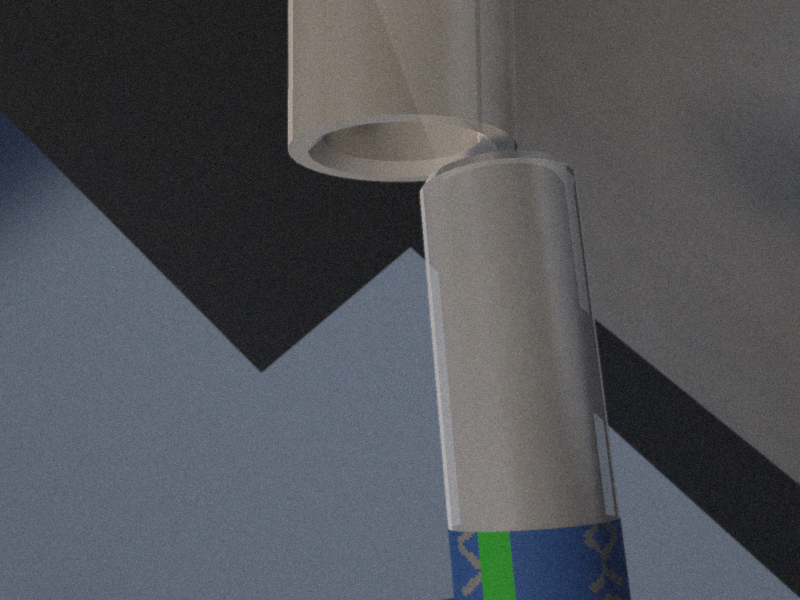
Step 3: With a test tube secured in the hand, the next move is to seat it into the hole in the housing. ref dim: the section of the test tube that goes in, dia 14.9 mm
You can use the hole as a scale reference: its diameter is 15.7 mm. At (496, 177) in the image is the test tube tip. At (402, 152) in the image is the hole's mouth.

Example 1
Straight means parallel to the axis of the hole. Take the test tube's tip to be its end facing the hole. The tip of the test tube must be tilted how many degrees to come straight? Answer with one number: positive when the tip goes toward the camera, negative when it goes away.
+5.3°
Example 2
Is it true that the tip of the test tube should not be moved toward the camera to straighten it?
No
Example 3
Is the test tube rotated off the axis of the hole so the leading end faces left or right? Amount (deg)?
Left, 4.2°
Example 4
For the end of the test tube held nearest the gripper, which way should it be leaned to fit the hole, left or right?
left
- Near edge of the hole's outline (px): (397, 126)
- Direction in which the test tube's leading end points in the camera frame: [-0.08, -0.98, 0.20]
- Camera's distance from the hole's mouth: 8.0 cm
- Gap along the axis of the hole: 2.8 mm
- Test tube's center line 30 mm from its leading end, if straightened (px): (503, 495)
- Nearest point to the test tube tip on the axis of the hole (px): (402, 181)
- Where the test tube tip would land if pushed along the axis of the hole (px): (495, 148)
